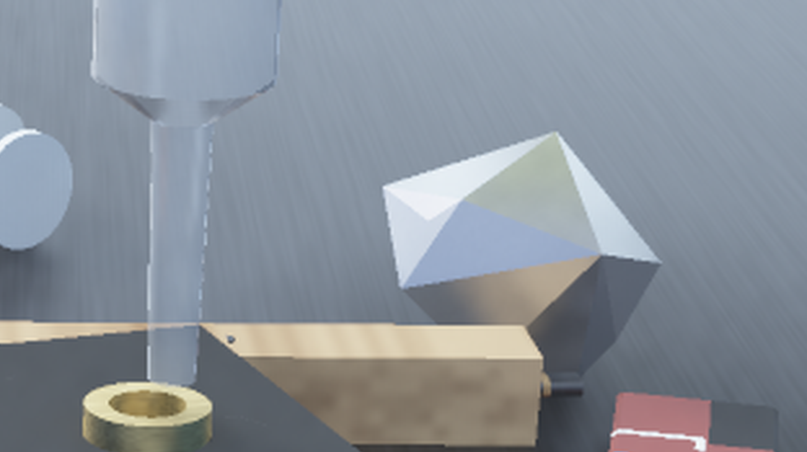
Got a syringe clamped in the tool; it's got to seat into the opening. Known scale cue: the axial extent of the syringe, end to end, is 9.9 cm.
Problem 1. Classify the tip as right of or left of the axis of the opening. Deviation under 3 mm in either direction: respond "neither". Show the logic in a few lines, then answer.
Tip at (171, 379), opening at (147, 403)
Gap along the axis ≈ 1.9 mm
Pushed straight in, it lands at (170, 404)
Its miss has a component of 22.6 px right
Scale that way ≈ 14.13 px/mm
Offset = 22.6 / 14.13 = 1.6 mm
Answer: neither
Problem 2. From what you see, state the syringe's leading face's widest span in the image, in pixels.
48
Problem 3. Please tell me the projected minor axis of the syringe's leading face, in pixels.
16
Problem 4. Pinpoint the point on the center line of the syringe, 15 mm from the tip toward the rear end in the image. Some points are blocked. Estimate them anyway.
(180, 174)
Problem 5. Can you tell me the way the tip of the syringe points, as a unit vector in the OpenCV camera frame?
[-0.02, 0.93, 0.37]
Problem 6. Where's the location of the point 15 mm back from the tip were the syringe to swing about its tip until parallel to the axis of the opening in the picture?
(180, 174)
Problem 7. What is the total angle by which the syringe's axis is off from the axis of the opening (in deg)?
0
